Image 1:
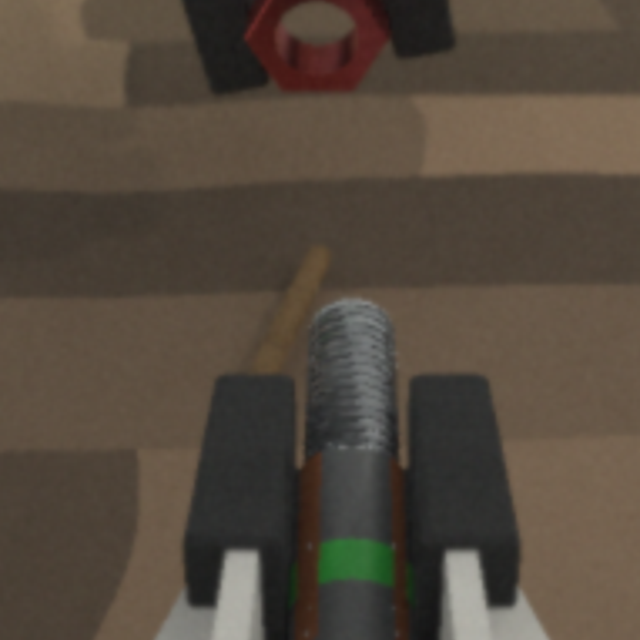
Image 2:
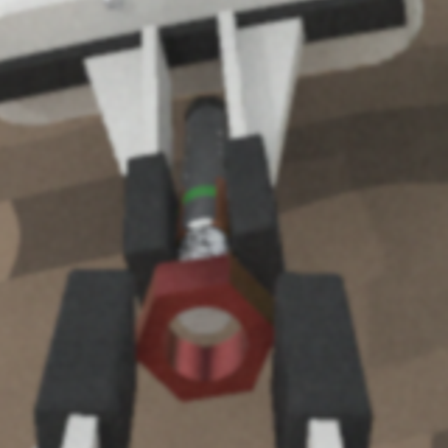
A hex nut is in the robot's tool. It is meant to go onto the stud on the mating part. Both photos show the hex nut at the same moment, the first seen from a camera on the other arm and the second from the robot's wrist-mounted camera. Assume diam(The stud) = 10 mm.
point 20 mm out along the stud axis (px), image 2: [203, 376]
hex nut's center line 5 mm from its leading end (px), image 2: [205, 330]
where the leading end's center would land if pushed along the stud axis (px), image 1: [309, 190]
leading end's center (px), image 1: [316, 39]
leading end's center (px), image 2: [205, 311]
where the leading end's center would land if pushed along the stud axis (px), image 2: [207, 203]
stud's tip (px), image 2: [204, 310]
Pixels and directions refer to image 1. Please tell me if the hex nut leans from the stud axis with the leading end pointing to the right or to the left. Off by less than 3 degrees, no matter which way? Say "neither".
neither
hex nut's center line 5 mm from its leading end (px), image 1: [317, 21]
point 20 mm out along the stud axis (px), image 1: [351, 228]
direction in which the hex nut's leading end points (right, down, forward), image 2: [0.00, -0.47, 0.88]
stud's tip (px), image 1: [351, 331]
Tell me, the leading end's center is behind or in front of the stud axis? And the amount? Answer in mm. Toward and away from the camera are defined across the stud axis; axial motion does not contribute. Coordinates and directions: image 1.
19.1 mm in front
